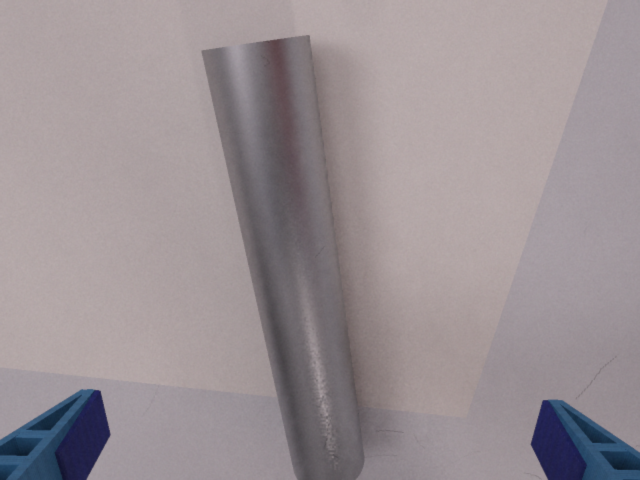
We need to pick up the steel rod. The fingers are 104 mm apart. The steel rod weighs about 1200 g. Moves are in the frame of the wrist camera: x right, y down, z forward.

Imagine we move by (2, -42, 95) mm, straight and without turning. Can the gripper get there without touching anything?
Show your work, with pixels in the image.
Path of the gripper's tip: (320, 417) to (323, 240)
Height above the table: 86 mm to -18 mm
After 86 mm, a finger hits the table at (447, 276).
Answer: No

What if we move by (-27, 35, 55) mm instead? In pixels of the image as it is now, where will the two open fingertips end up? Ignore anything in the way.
(101, 451) and (388, 457)

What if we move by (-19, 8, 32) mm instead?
(93, 401) and (427, 408)
